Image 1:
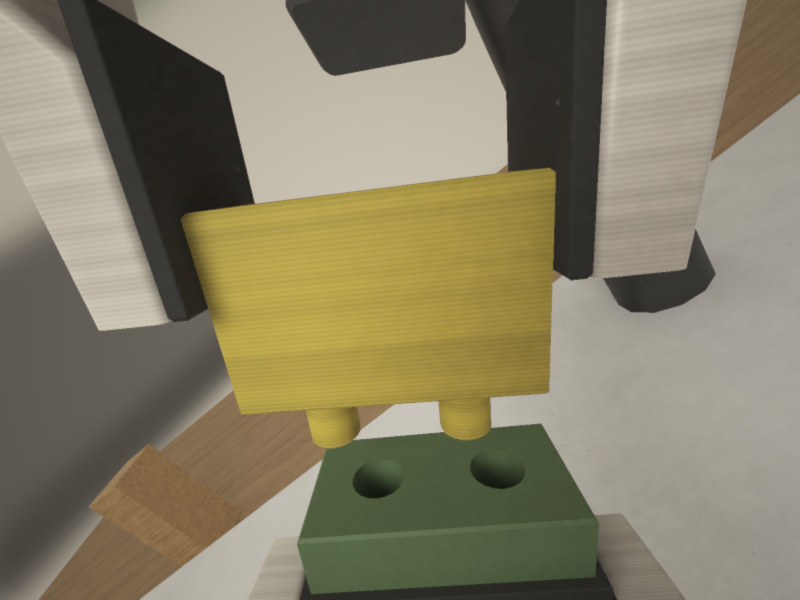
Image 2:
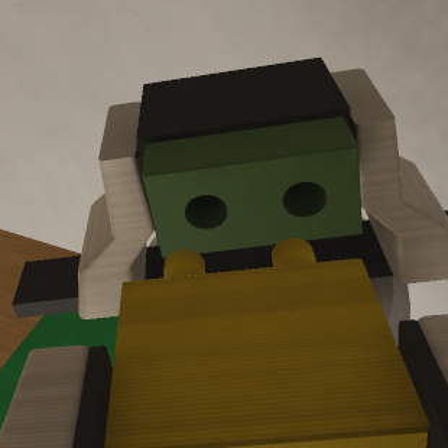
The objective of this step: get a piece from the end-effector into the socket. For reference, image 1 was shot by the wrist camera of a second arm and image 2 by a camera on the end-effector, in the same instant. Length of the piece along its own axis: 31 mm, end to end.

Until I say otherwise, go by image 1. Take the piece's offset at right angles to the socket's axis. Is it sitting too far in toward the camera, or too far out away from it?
Too far in toward the camera

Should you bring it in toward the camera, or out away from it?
Out away from it

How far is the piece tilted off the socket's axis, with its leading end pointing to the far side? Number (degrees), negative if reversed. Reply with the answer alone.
1

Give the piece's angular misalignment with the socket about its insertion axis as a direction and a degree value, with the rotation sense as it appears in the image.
clockwise 2 deg

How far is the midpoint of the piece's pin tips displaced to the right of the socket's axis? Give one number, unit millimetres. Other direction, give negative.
-4

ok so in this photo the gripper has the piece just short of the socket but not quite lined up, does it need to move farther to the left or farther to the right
farther to the right

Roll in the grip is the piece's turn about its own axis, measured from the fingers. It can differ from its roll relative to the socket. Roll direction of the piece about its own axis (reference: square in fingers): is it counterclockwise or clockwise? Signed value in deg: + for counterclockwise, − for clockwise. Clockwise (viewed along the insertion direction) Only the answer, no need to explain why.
0
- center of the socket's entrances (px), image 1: [437, 472]
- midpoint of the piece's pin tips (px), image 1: [400, 430]
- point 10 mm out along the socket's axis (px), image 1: [430, 415]
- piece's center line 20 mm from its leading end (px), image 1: [381, 289]
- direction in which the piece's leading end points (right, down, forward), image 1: [0.12, 0.93, 0.34]
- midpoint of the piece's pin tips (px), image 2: [237, 256]
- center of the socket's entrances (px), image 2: [255, 206]
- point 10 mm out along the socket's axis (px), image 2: [263, 249]
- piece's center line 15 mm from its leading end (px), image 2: [249, 342]
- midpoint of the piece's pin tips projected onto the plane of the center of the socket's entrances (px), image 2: [232, 217]
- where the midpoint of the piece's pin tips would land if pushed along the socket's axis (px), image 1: [408, 484]

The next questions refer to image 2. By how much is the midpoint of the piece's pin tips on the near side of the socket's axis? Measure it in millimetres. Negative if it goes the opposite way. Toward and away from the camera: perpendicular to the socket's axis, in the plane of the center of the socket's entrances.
-2

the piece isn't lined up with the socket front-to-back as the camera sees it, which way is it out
back, away from the camera
